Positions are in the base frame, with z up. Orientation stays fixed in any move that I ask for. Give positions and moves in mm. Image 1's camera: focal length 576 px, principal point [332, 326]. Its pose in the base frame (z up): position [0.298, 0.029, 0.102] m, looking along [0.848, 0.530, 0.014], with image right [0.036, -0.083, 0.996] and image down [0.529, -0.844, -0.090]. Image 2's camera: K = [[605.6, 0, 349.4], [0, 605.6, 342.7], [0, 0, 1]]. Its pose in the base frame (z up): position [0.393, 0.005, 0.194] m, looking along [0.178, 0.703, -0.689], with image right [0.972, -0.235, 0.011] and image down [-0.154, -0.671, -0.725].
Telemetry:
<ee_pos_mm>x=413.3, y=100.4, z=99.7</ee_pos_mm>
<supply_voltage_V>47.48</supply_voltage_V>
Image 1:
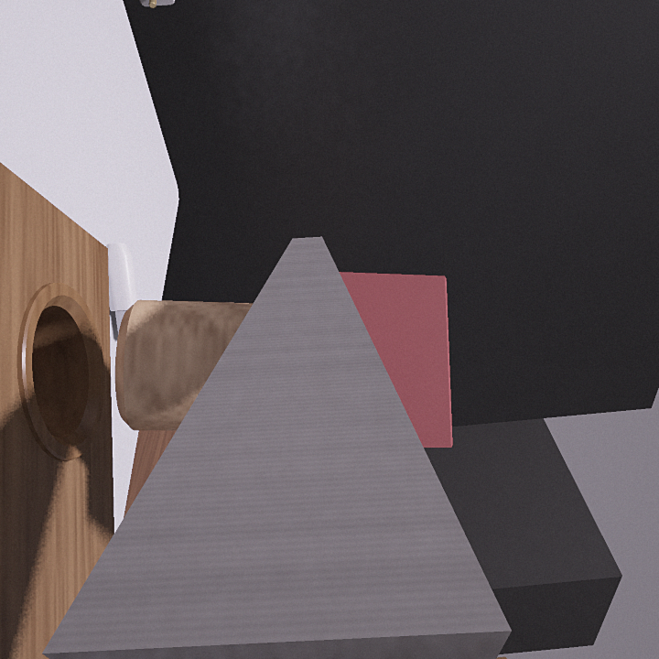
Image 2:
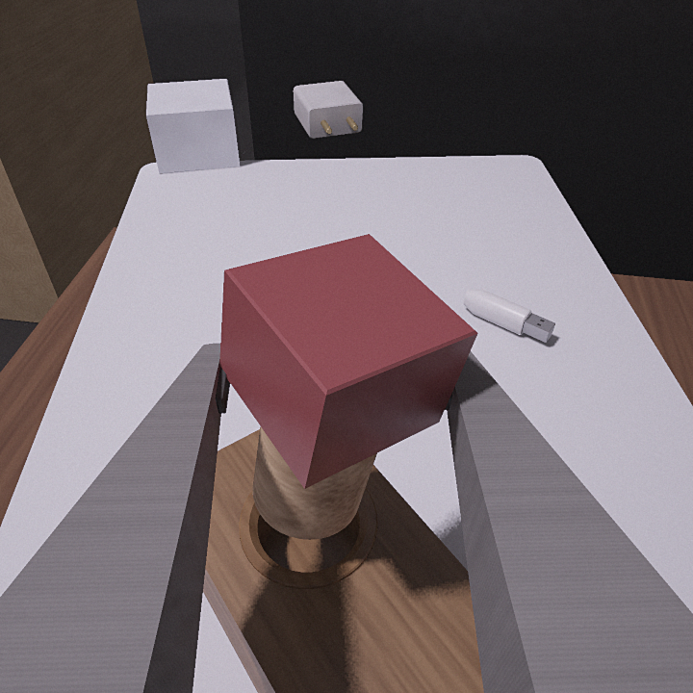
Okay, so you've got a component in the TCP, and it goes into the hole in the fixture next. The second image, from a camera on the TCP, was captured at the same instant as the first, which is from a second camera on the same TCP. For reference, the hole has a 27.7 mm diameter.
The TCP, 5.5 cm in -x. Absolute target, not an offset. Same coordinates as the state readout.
x=358.3, y=100.4, z=99.7
